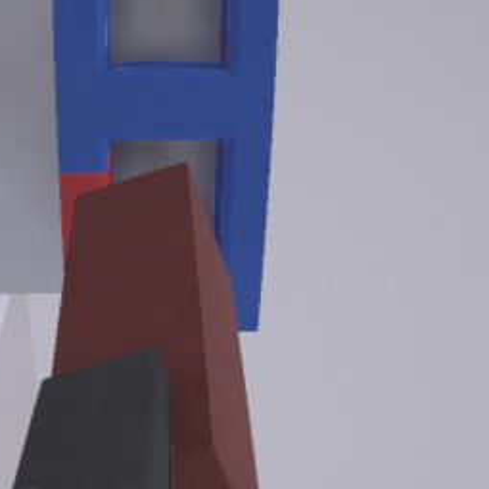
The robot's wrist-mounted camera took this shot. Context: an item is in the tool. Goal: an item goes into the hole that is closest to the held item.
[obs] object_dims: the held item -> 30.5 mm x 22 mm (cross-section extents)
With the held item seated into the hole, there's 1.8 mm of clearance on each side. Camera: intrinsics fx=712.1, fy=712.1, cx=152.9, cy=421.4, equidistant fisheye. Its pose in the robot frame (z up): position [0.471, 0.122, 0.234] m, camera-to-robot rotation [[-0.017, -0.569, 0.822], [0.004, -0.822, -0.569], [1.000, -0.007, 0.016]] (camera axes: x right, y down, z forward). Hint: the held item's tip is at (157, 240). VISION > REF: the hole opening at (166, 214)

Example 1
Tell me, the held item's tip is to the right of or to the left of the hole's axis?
Left
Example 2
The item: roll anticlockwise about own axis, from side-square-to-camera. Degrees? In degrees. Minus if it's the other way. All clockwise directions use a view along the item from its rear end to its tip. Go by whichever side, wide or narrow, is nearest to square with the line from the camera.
+18
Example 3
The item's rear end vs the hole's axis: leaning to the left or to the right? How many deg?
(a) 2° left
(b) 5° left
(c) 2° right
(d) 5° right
a
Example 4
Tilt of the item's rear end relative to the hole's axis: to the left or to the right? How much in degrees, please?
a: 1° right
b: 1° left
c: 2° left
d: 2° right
c
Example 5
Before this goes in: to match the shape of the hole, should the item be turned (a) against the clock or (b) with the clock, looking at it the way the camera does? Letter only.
b
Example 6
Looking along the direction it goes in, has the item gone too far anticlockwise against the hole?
Yes
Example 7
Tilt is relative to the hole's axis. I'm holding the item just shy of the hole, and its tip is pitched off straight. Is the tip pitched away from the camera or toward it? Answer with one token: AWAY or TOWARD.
TOWARD
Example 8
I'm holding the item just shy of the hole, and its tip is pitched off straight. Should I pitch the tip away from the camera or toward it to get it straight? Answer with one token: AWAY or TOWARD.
AWAY
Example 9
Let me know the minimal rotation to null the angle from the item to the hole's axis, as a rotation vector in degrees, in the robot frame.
[0, 0, -15]
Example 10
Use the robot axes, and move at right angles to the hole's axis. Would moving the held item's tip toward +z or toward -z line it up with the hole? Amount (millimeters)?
+z, 2.5 mm
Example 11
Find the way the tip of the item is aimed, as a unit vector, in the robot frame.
[0.97, 0.25, 0.01]
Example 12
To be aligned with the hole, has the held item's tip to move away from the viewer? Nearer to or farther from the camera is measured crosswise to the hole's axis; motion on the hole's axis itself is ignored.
Yes
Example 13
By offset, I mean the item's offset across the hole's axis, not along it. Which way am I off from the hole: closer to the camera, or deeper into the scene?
Closer to the camera.
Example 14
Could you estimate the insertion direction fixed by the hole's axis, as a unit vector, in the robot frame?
[1.00, 0.00, 0.00]
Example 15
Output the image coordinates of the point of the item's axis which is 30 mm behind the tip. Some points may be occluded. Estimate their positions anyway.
(159, 343)
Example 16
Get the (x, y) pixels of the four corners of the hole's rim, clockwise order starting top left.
(108, 141), (225, 142), (219, 283), (111, 283)
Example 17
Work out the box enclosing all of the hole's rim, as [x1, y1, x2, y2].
[108, 141, 225, 283]
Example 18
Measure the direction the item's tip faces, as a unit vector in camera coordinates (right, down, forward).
[-0.01, -0.76, 0.65]
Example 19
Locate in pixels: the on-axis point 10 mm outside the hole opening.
(167, 229)
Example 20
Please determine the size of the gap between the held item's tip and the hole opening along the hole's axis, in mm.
20.9 mm
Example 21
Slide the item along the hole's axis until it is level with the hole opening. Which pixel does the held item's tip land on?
(155, 208)
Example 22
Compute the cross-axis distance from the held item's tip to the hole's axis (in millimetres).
2.9 mm
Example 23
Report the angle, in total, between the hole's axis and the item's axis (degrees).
15°
